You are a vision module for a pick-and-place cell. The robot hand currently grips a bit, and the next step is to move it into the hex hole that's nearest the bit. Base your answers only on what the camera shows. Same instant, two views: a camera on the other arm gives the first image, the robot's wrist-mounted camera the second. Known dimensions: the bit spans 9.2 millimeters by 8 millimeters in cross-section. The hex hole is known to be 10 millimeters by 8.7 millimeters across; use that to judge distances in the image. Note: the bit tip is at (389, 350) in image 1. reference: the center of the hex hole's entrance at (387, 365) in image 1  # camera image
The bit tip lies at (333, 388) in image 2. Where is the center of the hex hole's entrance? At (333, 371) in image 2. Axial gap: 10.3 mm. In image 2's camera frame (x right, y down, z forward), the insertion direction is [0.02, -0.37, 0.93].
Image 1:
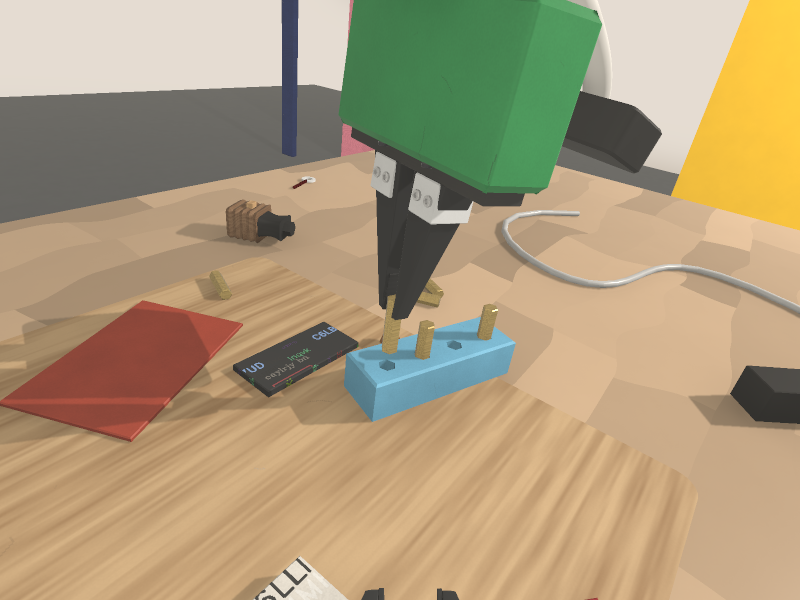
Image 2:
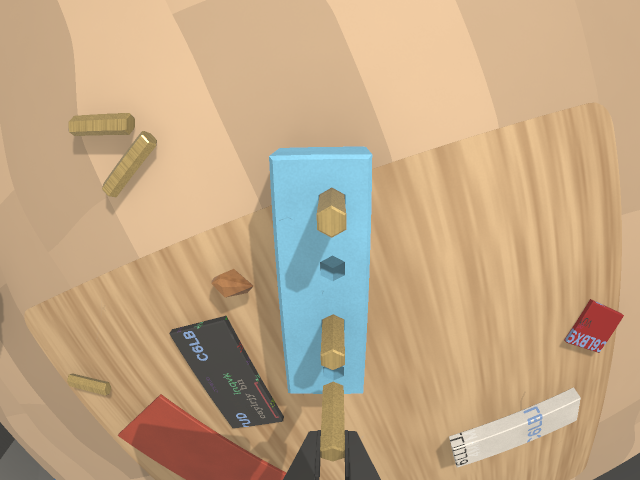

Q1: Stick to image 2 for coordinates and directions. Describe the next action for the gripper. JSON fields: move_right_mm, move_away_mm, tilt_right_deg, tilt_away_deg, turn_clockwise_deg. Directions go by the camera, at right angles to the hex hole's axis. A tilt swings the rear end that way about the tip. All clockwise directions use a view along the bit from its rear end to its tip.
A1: {"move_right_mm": 0.0, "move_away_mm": 0.0, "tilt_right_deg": 0, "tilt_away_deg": 0, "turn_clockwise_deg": 0}
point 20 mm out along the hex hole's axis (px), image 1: (391, 335)
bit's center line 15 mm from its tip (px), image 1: (392, 326)
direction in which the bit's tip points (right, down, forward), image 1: [-0.12, 0.86, 0.50]
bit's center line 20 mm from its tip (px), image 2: (332, 427)
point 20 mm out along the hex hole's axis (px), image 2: (333, 406)
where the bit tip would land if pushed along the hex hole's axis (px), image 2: (333, 371)
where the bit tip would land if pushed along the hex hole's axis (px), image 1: (387, 365)
